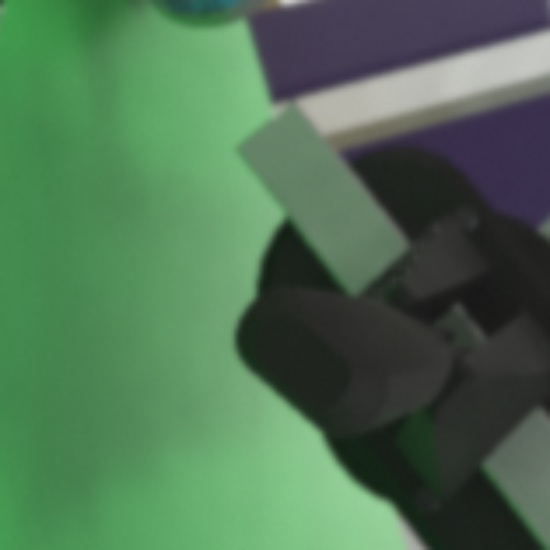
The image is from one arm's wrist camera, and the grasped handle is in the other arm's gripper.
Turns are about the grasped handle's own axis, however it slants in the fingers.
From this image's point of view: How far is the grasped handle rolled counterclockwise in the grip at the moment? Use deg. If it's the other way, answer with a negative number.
10
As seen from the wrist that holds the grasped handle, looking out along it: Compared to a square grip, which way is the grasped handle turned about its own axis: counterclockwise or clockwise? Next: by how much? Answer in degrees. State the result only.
Clockwise, 10°
